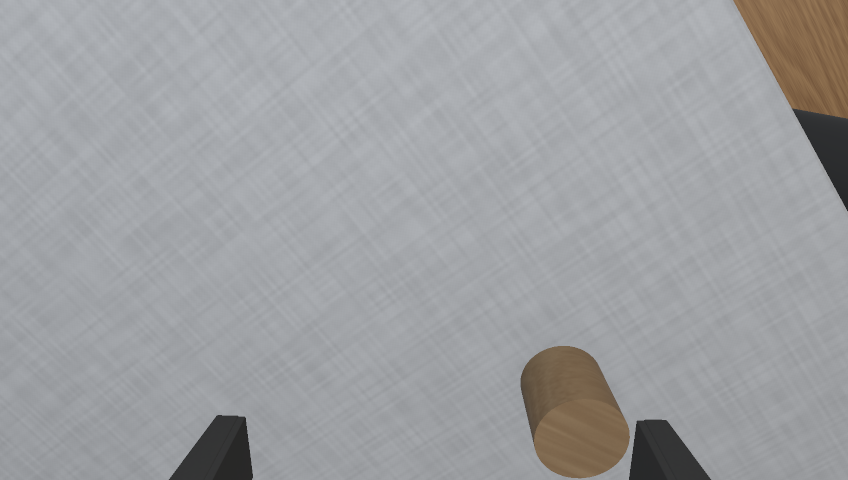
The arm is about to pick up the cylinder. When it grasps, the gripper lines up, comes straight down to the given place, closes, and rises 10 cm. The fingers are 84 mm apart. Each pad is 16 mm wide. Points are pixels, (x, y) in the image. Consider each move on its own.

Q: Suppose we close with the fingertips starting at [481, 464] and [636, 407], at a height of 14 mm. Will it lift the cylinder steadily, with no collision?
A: No.

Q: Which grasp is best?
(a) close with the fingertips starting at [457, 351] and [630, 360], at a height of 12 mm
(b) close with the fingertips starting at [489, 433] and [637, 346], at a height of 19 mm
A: (b)

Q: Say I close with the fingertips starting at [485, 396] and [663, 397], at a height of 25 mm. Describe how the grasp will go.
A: It's held firmly, and lifts cleanly.

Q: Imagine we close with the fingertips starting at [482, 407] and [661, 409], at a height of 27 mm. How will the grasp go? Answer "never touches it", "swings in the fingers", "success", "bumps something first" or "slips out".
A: success

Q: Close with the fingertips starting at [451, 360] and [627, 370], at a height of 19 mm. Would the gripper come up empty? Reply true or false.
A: true

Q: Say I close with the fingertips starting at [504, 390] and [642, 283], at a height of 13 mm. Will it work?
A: No
